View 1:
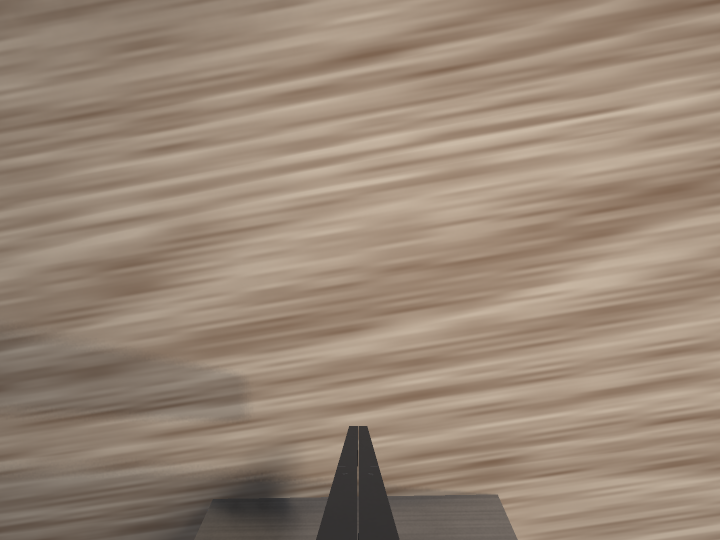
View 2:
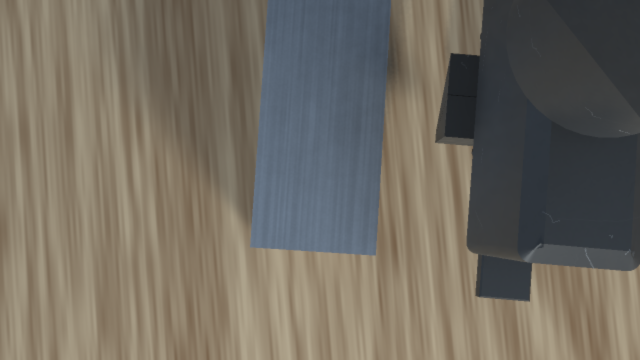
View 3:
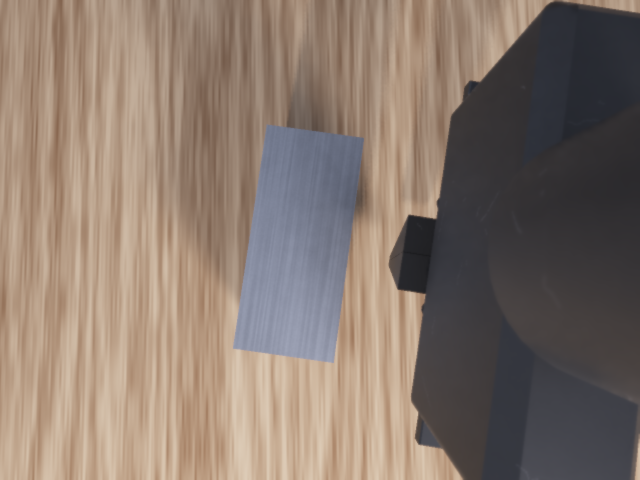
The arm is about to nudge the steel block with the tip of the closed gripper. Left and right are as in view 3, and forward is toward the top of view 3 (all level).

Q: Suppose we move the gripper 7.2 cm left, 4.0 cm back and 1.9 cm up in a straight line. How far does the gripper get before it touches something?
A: About 2.8 cm
